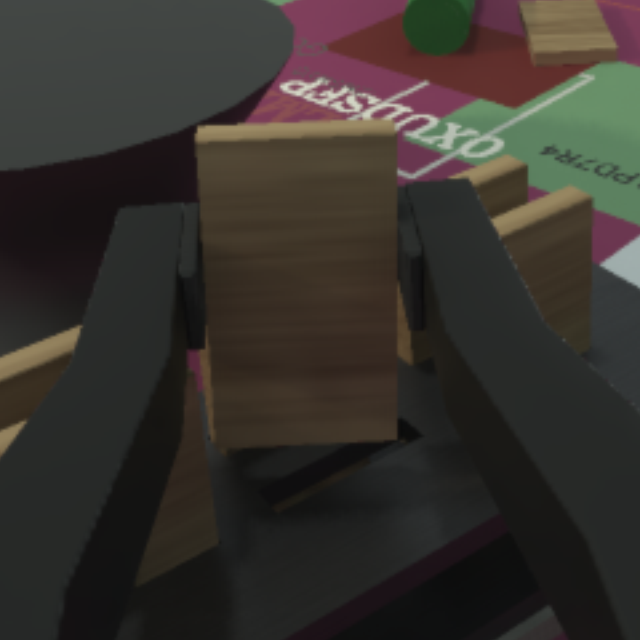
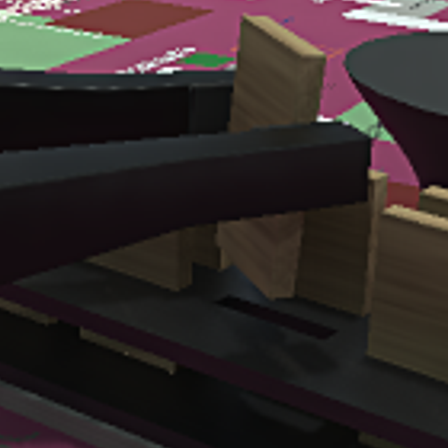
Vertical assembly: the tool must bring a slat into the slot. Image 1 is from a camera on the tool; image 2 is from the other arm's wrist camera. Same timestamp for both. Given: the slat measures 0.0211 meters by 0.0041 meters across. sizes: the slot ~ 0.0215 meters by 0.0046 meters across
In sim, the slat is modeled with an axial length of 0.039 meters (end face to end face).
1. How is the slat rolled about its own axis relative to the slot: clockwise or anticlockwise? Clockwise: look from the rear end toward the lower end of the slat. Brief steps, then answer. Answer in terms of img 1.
Across its lower end, its midline runs from (215, 439) to (395, 430)
Matched to the slot, that would run from (227, 468) to (378, 403)
So it's rolled about 30° clockwise
So: Clockwise

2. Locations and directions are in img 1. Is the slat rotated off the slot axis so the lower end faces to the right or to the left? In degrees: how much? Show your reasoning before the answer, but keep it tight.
Lower end at (305, 434)
30 mm back along its center line: (298, 203)
If it were straight, that would be at (284, 210)
The difference has a component of 14.4 px to the right
At about 9.28 px/mm, that's 14.4 / 9.28 = 1.6 mm
Its rear end leans asin(1.6 / 30) = 3° that way, so its lower end points to the left
So: 3° left

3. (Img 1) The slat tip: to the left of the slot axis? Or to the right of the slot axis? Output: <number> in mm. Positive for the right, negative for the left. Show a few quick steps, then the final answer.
Lower end at (305, 434), slot at (342, 462)
Gap along the axis ≈ 6.8 mm
Pushed straight in, it lands at (310, 480)
Its miss has a component of 33.4 px to the left
Scale that way ≈ 8.32 px/mm
Offset = 33.4 / 8.32 = 4.0 mm
So: -4.0

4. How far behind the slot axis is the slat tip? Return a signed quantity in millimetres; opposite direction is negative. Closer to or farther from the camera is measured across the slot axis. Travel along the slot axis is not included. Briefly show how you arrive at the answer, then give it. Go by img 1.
Img 1: lower end at (305, 434), slot at (342, 462)
Img 2: lower end at (252, 270), slot at (275, 316)
Let g be the gap along the axis, d the offset away from img 1's camera, and s the offset to the right in img 1
s ≈ -4.0 mm
In img 1 it looks 3.4 mm out along the axis: 0.76 g + 0.65 d + 0.01 s = 3.4
In img 2 it looks -4.1 mm across the axis (right is positive): 0.9 d + 0.44 s = -4.1
Solving: g = 6.8 mm, d = -2.6 mm
So: -2.6

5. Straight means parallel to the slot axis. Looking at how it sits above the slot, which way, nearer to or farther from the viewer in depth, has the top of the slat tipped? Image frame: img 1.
Away from the viewer

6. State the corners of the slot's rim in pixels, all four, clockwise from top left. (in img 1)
(256, 490), (401, 416), (424, 435), (277, 513)

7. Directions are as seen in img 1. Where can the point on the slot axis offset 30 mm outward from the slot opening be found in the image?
(324, 249)

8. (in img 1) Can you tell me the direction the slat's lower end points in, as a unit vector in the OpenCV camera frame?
[0.03, 0.94, 0.34]

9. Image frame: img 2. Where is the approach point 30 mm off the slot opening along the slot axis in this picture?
(286, 137)

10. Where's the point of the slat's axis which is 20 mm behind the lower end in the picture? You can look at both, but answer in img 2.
(267, 152)

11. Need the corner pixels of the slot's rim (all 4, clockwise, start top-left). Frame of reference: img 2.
(212, 303), (229, 294), (339, 331), (323, 340)

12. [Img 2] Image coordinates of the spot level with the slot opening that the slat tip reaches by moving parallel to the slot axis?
(250, 309)
